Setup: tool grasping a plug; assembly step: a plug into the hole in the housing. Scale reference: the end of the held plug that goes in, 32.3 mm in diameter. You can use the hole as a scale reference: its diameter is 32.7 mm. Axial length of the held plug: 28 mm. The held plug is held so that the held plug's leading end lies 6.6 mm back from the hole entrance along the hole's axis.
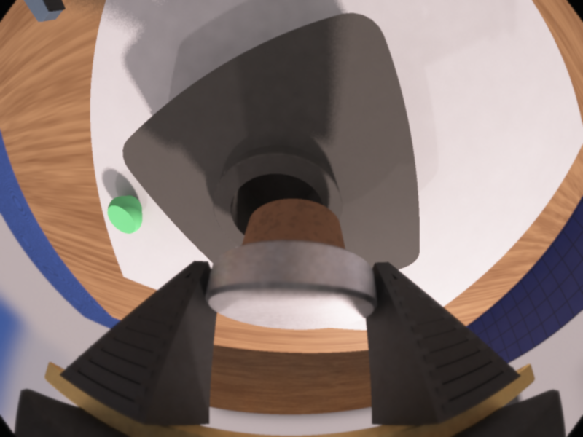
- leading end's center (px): x=294, y=230
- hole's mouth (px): x=276, y=215
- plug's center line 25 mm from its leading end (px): x=291, y=305
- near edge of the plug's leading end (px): x=296, y=198
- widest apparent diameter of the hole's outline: 93 px
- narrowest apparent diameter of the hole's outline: 73 px
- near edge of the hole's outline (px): x=277, y=173
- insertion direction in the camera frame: [0.00, -0.64, 0.77]
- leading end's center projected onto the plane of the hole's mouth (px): x=294, y=217
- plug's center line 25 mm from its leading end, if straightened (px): x=295, y=298

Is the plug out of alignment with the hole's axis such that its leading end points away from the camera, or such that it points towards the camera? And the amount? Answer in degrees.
towards, 11.6°

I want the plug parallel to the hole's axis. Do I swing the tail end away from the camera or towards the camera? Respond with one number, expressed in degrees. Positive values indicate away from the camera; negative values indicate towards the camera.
-11.6

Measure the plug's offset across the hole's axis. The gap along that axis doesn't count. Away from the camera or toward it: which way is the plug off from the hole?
away

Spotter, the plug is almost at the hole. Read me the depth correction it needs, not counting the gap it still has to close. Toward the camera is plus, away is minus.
+1 mm

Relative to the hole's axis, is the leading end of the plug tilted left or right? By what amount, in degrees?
right, 1.8°
